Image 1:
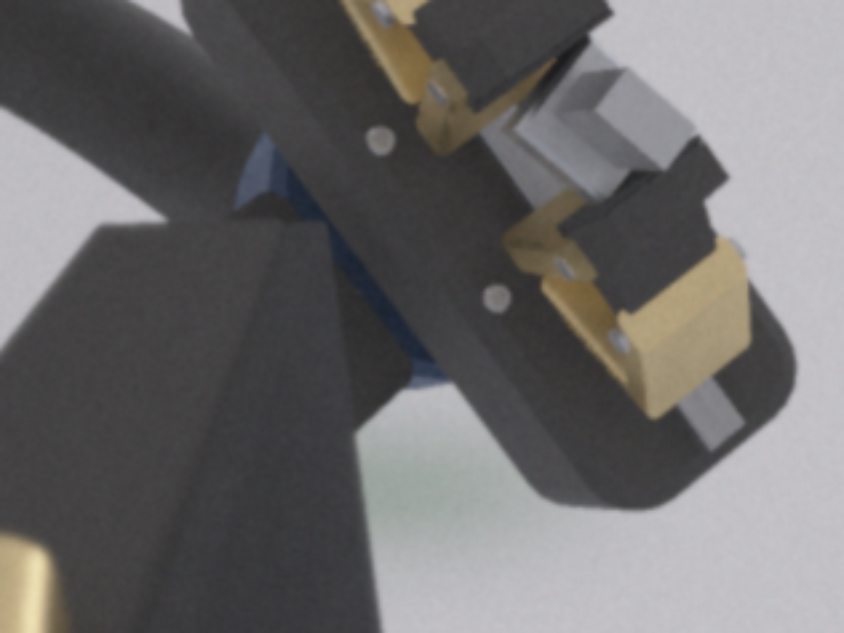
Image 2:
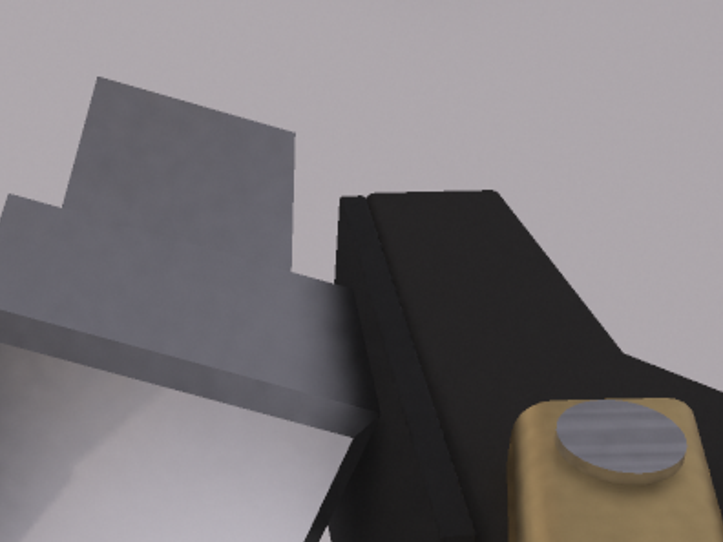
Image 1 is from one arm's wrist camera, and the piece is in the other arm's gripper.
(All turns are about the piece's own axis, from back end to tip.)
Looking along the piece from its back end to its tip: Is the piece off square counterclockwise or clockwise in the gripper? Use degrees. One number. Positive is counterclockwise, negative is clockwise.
-16
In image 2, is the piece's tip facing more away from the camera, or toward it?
away
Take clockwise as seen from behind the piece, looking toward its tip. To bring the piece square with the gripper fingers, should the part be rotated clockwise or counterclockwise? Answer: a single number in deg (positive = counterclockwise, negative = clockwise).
16
